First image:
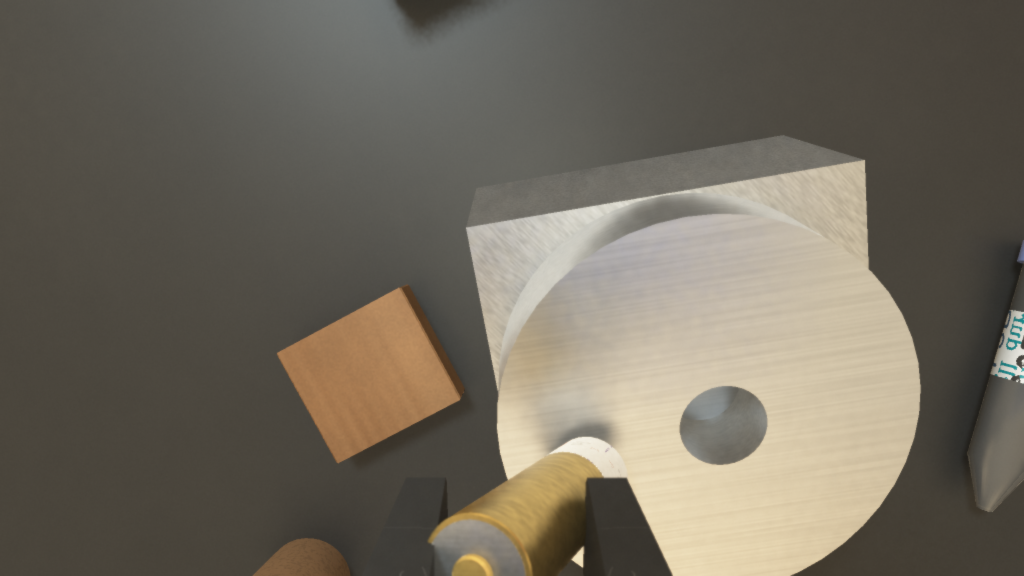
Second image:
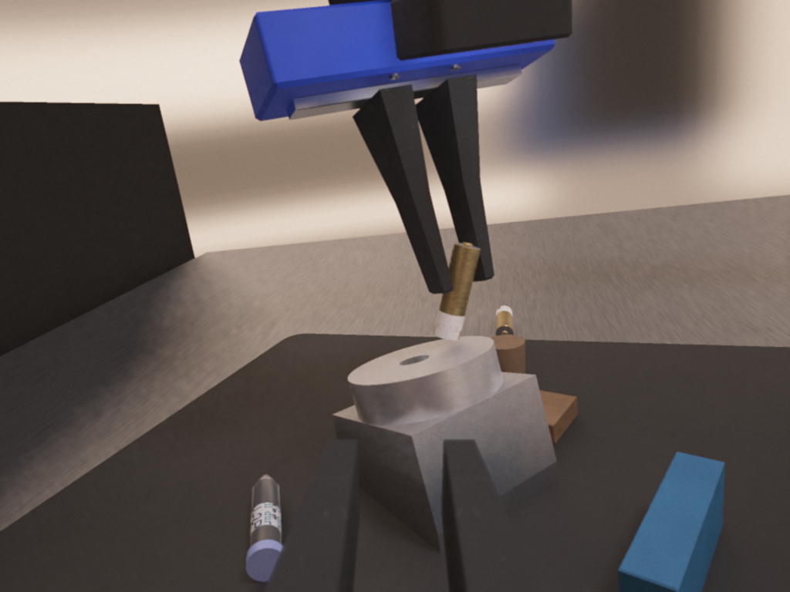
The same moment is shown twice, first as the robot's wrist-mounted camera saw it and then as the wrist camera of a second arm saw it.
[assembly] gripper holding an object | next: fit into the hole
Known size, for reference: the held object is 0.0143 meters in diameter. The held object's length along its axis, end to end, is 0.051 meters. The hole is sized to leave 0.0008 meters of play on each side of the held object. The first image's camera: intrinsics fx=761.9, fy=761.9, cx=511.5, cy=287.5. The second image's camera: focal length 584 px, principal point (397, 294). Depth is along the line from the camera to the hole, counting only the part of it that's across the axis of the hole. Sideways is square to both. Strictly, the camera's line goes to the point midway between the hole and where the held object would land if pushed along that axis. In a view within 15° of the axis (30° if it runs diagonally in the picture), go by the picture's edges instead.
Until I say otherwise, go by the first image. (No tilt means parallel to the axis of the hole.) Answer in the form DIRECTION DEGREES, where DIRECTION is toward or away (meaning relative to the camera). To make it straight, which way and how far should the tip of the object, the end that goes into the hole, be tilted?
toward 23

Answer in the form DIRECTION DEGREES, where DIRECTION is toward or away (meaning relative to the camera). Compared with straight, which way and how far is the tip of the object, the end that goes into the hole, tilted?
away 23

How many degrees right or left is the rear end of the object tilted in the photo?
14° left.
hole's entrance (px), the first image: (723, 426)
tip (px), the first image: (589, 476)
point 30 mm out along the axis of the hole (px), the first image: (778, 523)
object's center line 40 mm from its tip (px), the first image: (506, 547)
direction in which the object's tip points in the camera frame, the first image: [0.36, 0.00, 0.93]
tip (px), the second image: (446, 336)
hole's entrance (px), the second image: (414, 360)
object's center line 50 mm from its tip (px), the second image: (467, 245)
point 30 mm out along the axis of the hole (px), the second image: (399, 303)
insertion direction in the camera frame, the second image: [0.25, 0.96, 0.09]
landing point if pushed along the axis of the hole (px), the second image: (448, 344)
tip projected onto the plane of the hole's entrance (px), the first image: (587, 463)

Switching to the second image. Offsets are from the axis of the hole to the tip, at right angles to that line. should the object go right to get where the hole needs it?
no

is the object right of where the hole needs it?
yes
